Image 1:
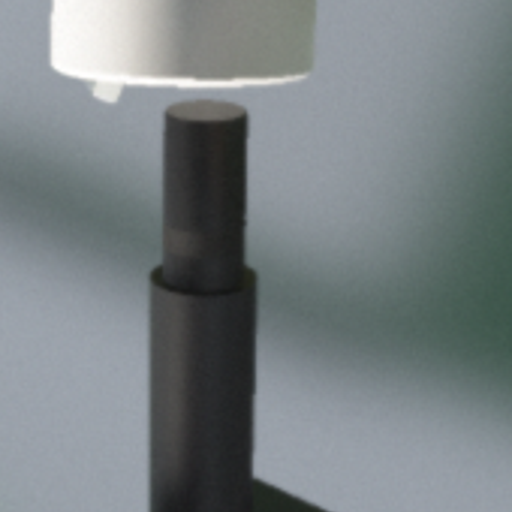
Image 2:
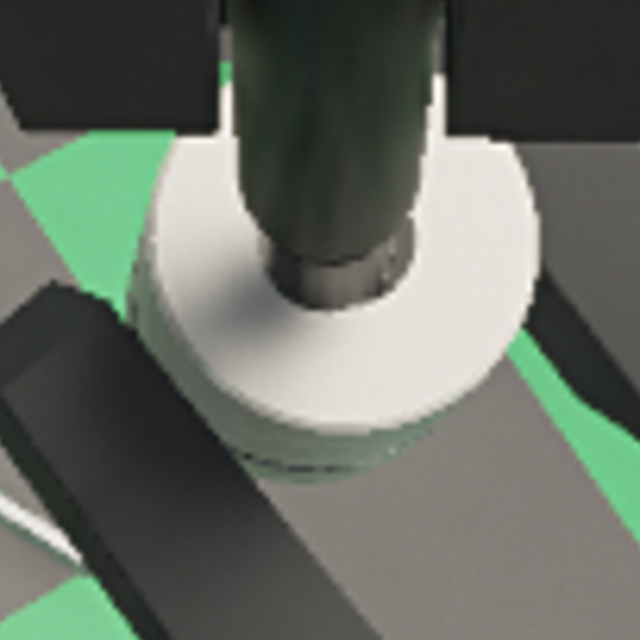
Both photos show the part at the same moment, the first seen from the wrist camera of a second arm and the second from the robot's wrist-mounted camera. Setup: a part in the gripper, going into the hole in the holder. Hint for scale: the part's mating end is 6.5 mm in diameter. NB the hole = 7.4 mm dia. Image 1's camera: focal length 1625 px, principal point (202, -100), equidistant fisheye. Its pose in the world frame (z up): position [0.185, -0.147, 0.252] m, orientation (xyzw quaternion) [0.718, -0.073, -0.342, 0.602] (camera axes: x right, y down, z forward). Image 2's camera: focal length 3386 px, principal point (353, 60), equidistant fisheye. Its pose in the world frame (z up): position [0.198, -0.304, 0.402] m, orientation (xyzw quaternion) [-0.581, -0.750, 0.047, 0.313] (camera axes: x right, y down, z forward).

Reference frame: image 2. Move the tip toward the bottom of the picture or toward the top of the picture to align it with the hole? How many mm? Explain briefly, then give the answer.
Tip at (326, 251), hole at (344, 237)
Gap along the axis ≈ 3.1 mm
Pushed straight in, it lands at (320, 263)
Its miss has a component of 26.1 px toward the bottom of the picture
Scale that way ≈ 19.09 px/mm
Offset = 26.1 / 19.09 = 1.4 mm
Final answer: Up, 1.4 mm

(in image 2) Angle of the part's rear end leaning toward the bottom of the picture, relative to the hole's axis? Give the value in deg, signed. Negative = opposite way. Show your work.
Tip at (326, 251)
30 mm back along its center line: (332, 56)
If it were straight, that would be at (405, 115)
The difference has a component of 58.3 px toward the top of the picture
At about 23.19 px/mm, that's 58.3 / 23.19 = 2.5 mm
Its rear end leans asin(2.5 / 30) = 5° that way, so its tip points toward the bottom of the picture
Final answer: -5

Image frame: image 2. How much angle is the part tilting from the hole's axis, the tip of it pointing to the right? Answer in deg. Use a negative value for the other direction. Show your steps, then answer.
Tip at (326, 251)
30 mm back along its center line: (332, 56)
If it were straight, that would be at (405, 115)
The difference has a component of 71.4 px to the left
At about 23.96 px/mm, that's 71.4 / 23.96 = 3.0 mm
Its rear end leans asin(3.0 / 30) = 6° that way, so its tip points to the right
Final answer: 6

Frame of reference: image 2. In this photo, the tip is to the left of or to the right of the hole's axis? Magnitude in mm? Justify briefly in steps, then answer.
Tip at (326, 251), hole at (344, 237)
Gap along the axis ≈ 3.1 mm
Pushed straight in, it lands at (320, 263)
Its miss has a component of 24.2 px to the left
Scale that way ≈ 19.54 px/mm
Offset = 24.2 / 19.54 = 1.2 mm
Final answer: Left, 1.2 mm
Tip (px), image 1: (205, 110)
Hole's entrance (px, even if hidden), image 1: (183, 69)
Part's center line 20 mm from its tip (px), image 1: (202, 348)
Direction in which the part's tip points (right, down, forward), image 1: [0.01, -0.99, -0.14]
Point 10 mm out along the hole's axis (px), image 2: (368, 197)
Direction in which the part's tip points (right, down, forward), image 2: [-0.02, 0.33, 0.94]
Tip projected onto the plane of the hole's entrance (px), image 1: (207, 70)

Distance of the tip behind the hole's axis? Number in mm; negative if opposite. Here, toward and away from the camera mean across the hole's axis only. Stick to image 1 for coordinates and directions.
-0.2
